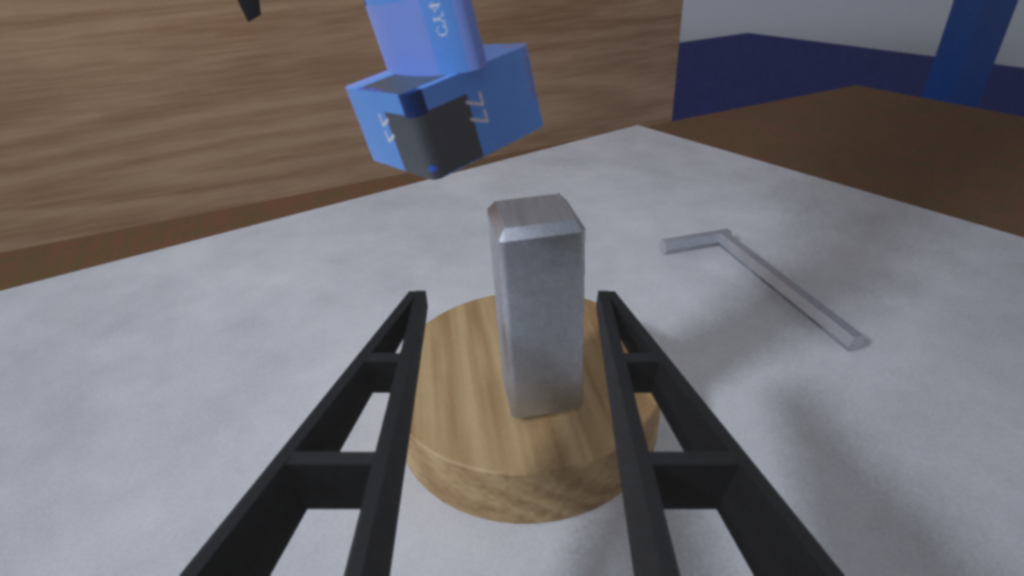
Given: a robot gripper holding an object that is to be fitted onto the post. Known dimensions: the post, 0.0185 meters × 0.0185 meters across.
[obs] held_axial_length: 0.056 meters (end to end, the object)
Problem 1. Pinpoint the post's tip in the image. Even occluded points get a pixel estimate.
(533, 209)
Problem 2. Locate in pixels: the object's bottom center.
(455, 143)
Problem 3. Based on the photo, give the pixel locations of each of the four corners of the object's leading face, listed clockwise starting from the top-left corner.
(371, 160), (471, 114), (547, 125), (435, 182)
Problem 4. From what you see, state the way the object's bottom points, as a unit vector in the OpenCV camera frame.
[0.23, 0.81, 0.54]
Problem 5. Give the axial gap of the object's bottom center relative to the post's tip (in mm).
18 mm
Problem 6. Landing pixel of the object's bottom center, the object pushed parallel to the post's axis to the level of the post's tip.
(465, 230)
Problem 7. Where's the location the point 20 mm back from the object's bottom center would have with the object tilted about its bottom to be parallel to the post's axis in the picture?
(442, 24)
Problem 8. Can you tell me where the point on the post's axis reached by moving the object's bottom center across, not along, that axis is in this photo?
(530, 126)
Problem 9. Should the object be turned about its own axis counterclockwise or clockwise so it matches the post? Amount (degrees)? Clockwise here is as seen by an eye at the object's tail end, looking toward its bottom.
Clockwise, 29.2 deg
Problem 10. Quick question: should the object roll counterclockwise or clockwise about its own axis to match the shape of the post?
Clockwise
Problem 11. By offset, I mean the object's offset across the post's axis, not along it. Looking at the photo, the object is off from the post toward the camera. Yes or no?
Yes
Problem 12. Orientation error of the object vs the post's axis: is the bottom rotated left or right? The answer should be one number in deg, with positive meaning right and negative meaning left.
10.0
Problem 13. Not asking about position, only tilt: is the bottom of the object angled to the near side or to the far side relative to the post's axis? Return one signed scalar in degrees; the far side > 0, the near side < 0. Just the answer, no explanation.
1.2
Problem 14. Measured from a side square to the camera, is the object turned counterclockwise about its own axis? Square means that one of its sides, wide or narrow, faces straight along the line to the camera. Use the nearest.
Yes
